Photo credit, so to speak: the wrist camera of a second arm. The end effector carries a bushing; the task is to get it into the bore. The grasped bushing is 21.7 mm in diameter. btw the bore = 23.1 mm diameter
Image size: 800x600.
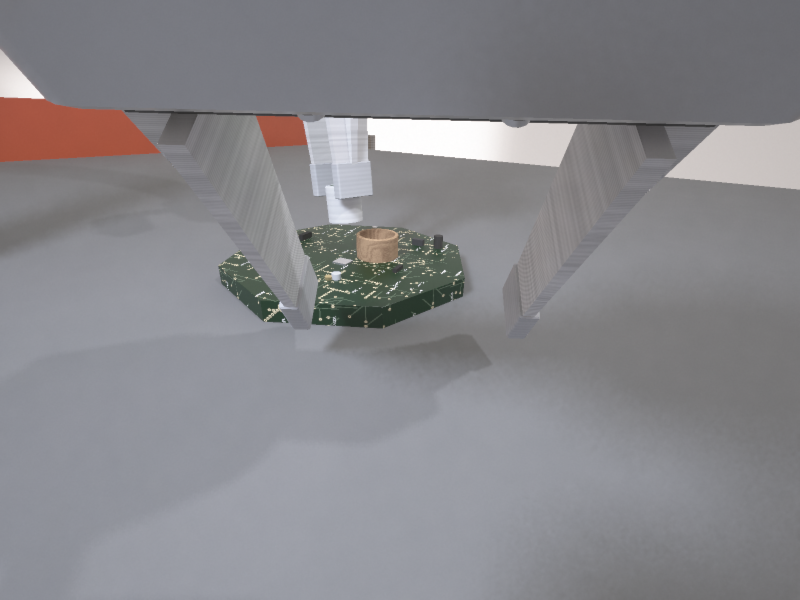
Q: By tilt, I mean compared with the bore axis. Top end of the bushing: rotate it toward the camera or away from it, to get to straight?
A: Toward

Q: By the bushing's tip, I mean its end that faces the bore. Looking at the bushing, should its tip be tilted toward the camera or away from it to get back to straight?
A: away

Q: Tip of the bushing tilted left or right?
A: Right

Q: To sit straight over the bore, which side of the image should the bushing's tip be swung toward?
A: Left

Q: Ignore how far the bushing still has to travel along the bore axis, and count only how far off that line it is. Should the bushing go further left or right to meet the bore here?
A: right
